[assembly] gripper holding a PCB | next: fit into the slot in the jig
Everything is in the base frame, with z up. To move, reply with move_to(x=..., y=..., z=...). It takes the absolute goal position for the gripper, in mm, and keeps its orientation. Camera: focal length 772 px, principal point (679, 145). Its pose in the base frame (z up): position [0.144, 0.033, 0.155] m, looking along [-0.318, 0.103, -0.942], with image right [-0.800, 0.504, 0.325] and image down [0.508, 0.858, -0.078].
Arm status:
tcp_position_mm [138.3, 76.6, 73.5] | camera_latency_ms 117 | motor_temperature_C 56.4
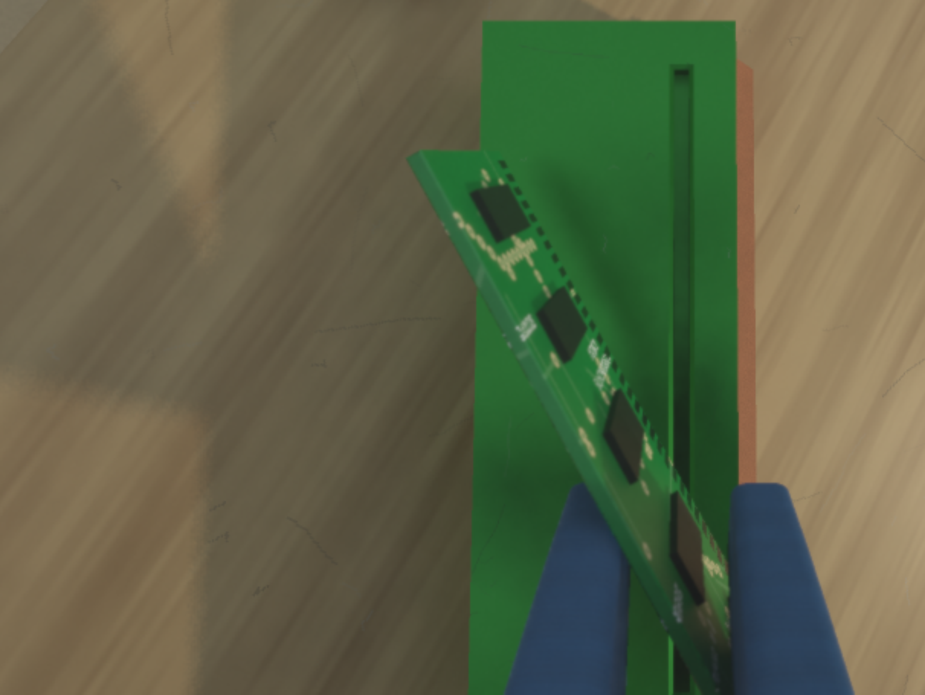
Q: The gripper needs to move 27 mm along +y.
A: move_to(x=138.3, y=103.6, z=73.5)
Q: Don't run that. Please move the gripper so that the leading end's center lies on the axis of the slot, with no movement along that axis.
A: move_to(x=131.7, y=71.1, z=74.4)
